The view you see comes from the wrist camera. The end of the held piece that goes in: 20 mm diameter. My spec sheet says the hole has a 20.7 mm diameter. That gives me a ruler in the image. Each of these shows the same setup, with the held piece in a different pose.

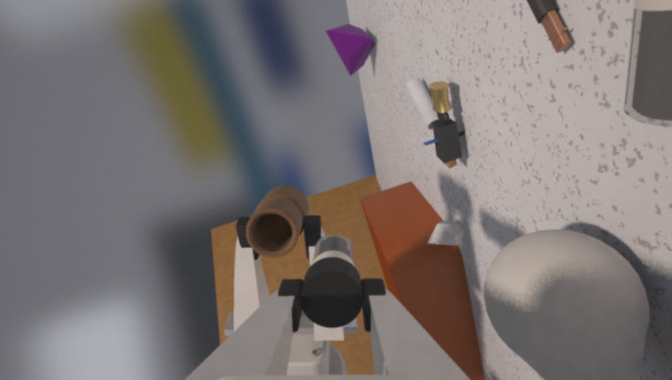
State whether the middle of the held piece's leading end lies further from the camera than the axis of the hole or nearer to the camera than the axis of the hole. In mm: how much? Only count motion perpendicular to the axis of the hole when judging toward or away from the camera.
0.2 mm further
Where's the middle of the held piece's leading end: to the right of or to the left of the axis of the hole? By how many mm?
33.0 mm right
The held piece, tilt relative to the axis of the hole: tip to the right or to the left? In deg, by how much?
0.4° right
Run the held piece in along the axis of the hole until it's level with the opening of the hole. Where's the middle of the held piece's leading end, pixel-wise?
[334, 250]

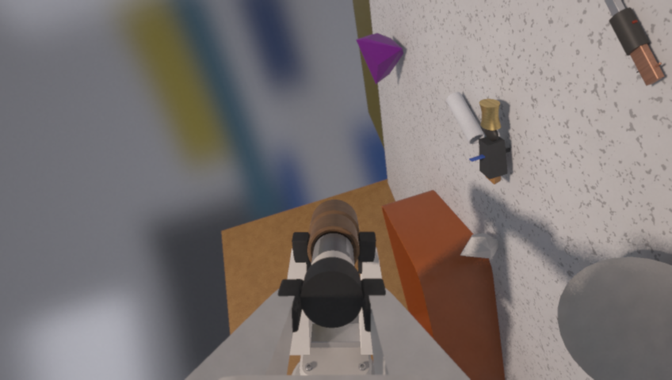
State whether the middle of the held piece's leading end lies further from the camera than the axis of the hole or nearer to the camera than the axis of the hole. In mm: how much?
0.0 mm
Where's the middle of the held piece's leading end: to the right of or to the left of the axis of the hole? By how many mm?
0.0 mm
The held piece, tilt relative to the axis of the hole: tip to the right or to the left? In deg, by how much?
0.0°
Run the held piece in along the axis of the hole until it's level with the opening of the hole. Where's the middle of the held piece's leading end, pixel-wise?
[333, 251]

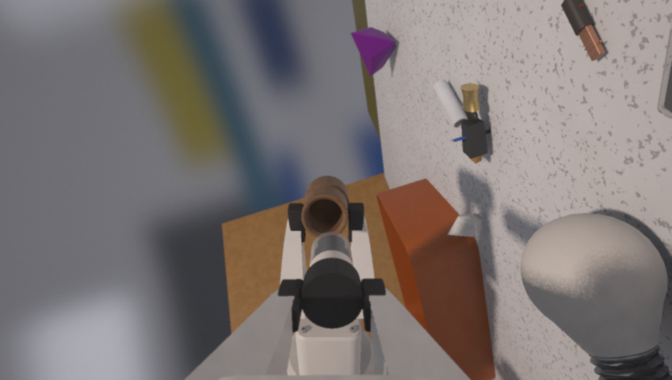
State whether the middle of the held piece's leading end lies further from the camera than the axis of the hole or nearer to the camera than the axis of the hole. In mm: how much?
9.6 mm further
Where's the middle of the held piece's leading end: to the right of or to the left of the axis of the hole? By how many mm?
5.0 mm right
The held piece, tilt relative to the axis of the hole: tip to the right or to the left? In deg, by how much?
1.6° left
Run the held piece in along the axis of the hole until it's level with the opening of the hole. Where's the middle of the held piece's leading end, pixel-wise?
[332, 233]

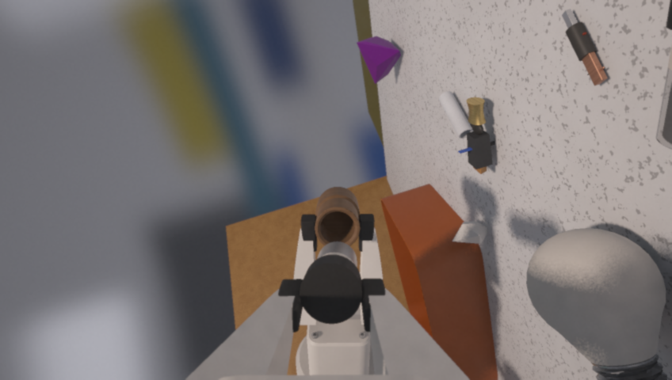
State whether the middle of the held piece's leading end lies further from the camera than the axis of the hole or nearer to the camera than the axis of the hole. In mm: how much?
6.8 mm further
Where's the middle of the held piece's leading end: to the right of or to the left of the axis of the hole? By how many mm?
0.1 mm right
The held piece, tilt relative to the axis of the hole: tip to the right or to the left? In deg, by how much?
2.8° right
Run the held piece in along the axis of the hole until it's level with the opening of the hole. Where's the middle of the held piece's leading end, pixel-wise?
[337, 239]

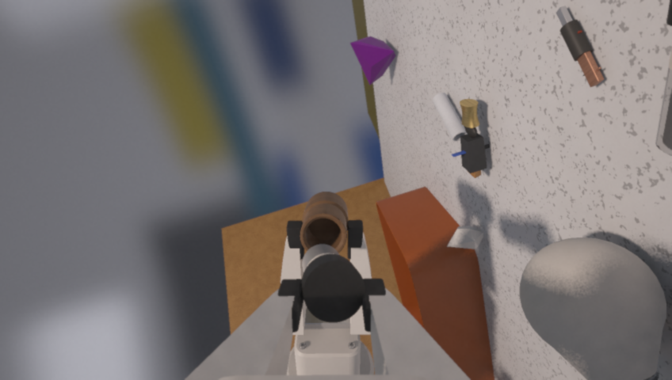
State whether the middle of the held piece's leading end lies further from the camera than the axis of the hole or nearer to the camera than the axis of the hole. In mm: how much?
7.0 mm further
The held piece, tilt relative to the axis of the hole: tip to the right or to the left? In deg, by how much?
7.1° left
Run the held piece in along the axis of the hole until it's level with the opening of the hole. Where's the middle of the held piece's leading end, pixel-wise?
[323, 247]

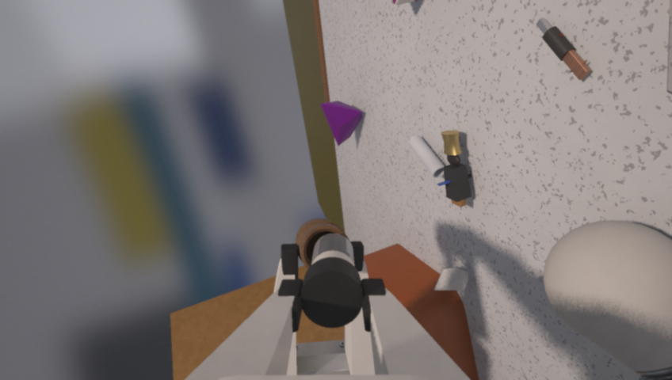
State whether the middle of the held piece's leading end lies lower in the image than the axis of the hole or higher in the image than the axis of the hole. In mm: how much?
0.3 mm higher
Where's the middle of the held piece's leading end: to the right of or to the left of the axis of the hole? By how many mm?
3.3 mm right
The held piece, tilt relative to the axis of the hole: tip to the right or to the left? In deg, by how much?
7.6° right
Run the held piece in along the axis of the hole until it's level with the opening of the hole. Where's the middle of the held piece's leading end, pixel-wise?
[332, 250]

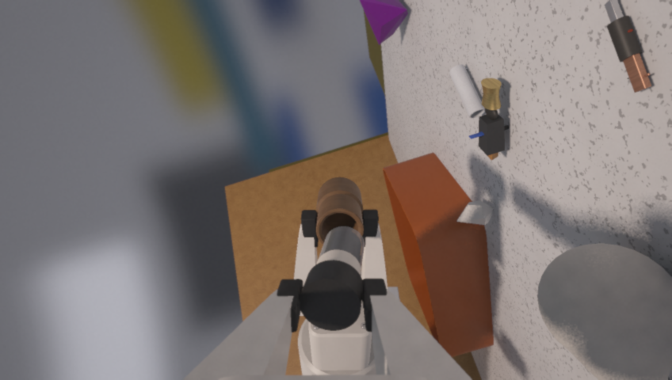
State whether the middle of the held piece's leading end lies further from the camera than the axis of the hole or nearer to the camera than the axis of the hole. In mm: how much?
3.2 mm nearer
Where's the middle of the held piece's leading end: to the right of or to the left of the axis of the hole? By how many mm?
2.5 mm right
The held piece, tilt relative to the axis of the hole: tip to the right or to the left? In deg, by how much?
7.7° right
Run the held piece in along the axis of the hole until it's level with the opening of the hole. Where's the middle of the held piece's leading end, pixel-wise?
[344, 225]

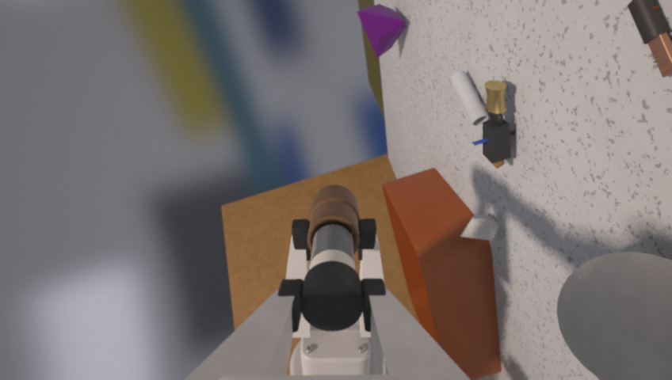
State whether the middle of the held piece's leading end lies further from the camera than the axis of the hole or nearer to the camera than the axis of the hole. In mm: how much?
0.1 mm nearer
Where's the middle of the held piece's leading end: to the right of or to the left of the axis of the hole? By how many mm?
0.2 mm left
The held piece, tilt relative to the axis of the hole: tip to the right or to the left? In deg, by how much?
0.4° left
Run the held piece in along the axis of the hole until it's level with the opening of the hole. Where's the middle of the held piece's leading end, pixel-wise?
[333, 240]
